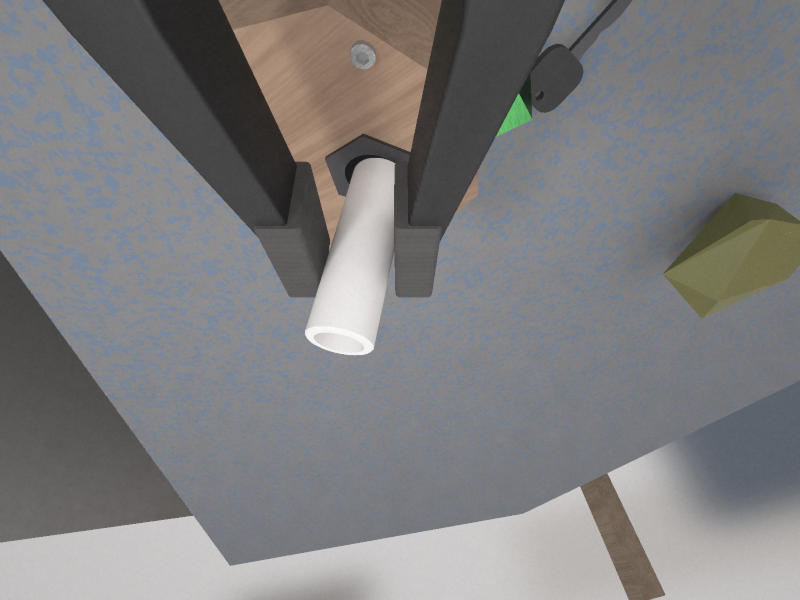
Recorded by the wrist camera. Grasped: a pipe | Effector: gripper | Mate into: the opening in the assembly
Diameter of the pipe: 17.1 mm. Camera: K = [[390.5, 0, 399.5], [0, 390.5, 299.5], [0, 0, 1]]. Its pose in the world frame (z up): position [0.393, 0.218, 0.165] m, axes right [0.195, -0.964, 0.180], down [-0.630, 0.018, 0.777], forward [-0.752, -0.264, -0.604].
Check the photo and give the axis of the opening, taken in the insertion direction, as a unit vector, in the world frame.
[0.25, -0.22, -0.94]
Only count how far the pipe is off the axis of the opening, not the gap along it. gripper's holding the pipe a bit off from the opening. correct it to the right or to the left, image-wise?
to the left
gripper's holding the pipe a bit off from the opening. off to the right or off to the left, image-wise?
to the right
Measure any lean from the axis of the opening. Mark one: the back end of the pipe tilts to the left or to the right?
left
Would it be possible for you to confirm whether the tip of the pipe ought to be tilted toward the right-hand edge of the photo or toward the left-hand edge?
It ought to be tilted toward the left-hand edge.
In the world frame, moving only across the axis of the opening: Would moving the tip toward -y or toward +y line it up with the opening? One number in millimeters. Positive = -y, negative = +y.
-2.3
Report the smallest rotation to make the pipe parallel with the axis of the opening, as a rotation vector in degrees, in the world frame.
[5, 0, 1]
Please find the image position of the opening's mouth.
(373, 176)
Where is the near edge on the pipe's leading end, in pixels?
(384, 158)
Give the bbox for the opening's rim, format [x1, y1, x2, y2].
[344, 154, 401, 196]
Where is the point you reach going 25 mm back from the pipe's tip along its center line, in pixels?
(363, 246)
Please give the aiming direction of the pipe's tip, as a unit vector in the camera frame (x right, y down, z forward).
[0.17, -0.88, 0.45]
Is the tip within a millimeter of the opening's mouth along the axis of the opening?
Yes
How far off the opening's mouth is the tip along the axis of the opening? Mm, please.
0.8 mm
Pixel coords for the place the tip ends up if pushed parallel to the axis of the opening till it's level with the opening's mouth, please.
(381, 177)
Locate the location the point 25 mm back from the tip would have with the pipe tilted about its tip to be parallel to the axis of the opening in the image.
(370, 248)
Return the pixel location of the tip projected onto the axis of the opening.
(372, 178)
